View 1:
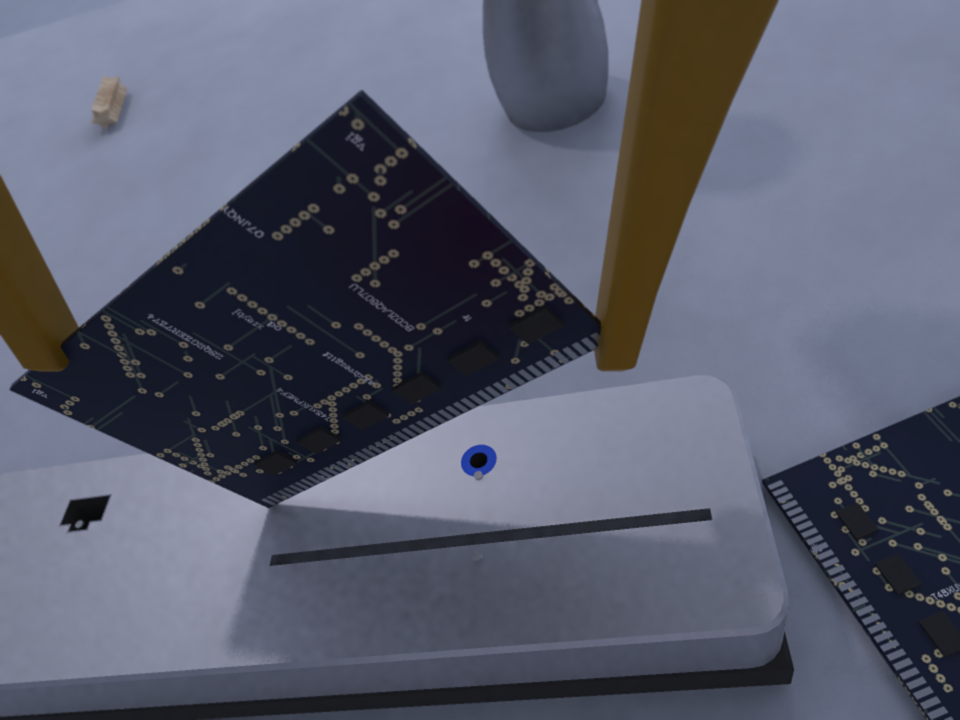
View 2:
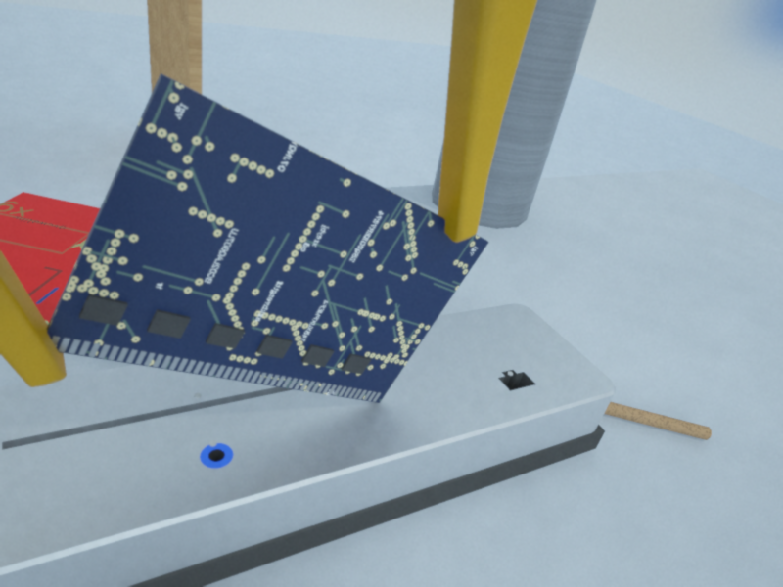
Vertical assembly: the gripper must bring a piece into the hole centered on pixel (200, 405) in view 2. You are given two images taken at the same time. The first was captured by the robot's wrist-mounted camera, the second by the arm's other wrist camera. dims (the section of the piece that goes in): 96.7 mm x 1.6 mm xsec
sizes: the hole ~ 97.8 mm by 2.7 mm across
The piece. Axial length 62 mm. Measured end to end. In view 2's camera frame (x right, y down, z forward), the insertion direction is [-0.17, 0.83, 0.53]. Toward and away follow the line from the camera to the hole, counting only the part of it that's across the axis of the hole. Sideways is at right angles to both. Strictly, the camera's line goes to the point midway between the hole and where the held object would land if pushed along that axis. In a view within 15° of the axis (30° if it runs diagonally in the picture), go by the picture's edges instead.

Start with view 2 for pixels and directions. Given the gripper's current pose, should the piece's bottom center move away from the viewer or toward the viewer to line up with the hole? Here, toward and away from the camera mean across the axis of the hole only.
Away
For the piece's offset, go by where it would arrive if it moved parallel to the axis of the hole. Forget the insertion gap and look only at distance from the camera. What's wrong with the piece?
Too close to the camera.
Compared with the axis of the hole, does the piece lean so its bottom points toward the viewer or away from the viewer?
Toward
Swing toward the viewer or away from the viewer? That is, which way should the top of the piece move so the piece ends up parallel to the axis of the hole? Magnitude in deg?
8° toward
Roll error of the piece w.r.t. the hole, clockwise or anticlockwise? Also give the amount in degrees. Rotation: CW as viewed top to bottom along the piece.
1° anticlockwise
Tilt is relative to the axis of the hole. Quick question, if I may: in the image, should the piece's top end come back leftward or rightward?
It should come back 24° leftward.
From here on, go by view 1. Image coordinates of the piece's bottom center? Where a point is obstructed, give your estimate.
(415, 434)
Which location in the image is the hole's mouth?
(477, 538)
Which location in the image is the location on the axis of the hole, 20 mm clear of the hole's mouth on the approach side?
(452, 493)
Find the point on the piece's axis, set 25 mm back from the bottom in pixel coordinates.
(325, 377)
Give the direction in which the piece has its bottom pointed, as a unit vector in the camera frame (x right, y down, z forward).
[0.63, 0.49, 0.60]
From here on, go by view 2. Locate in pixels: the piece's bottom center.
(245, 380)
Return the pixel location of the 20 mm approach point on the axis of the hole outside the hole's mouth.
(200, 352)
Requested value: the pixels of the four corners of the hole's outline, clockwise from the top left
(9, 440), (345, 373), (348, 378), (8, 448)
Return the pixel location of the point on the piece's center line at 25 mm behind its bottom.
(289, 304)
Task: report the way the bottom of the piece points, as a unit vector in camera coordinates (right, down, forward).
[-0.52, 0.81, 0.27]
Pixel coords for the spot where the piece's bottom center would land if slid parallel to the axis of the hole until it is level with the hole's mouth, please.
(242, 435)
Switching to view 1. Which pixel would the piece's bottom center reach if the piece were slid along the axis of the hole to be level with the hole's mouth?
(443, 483)
